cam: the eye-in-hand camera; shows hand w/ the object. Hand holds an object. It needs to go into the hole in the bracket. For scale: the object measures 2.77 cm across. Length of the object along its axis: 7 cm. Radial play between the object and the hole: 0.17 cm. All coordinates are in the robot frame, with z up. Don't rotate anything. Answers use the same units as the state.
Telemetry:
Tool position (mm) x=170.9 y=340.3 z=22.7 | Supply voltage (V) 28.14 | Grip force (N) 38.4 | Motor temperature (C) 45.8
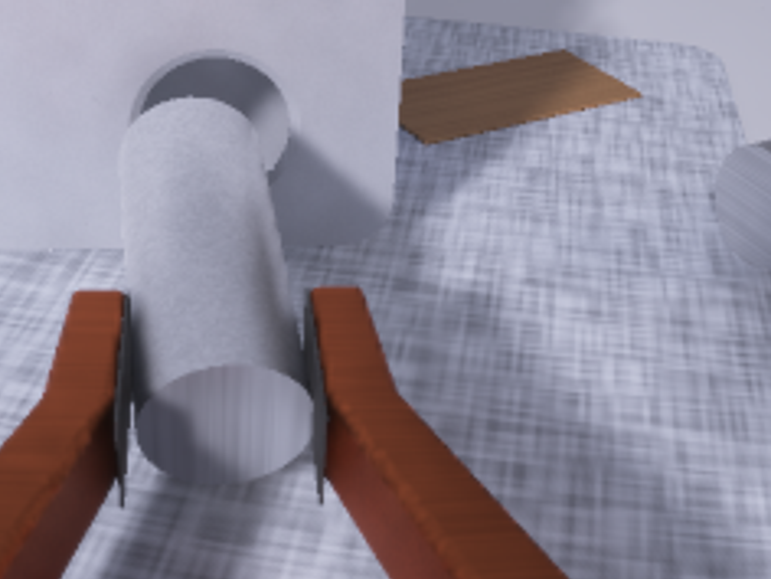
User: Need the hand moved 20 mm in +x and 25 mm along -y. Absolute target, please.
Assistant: x=190.9 y=315.3 z=22.7
